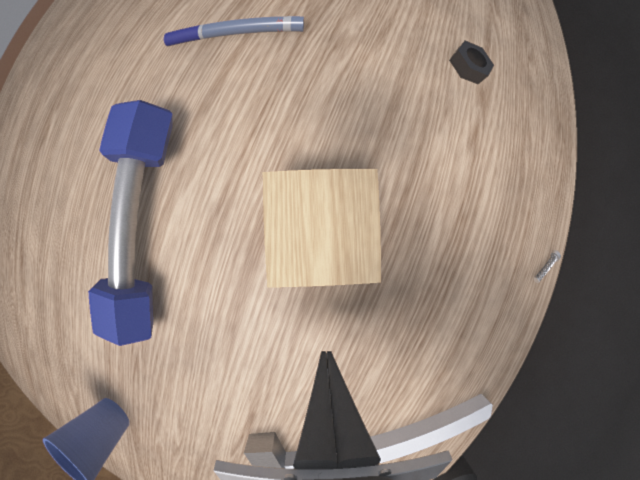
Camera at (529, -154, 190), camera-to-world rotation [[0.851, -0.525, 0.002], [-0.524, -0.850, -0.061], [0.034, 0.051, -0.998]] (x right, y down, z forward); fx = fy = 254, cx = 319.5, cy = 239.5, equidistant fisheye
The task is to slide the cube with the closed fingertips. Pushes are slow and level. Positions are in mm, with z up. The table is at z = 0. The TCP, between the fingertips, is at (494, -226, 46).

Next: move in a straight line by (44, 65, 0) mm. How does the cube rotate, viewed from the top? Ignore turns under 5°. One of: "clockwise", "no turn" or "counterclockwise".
counterclockwise

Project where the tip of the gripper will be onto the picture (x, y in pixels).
(332, 229)

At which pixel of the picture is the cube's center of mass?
(320, 227)

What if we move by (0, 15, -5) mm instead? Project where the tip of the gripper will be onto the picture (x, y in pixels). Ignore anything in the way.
(312, 334)

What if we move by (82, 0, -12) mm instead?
(428, 282)
